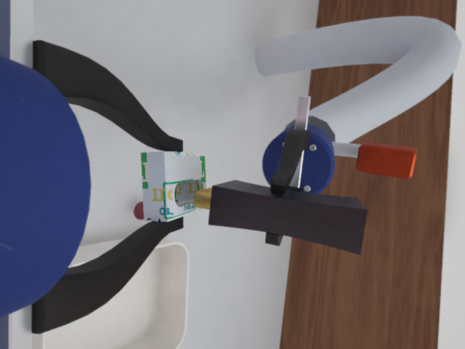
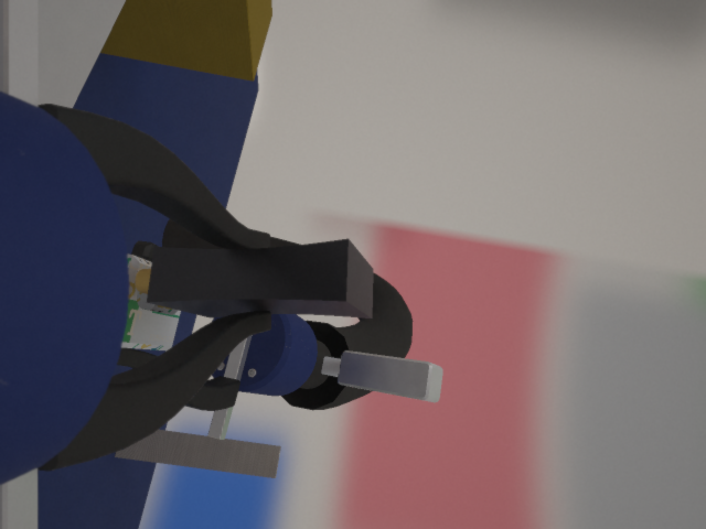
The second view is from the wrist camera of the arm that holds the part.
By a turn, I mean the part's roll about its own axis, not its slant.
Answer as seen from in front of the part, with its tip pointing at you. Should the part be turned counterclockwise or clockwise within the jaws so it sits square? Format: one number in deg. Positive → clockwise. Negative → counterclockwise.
12
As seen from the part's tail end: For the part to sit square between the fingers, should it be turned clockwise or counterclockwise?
Counterclockwise
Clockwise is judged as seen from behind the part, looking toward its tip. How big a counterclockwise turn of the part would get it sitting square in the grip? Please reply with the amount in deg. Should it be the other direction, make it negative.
12
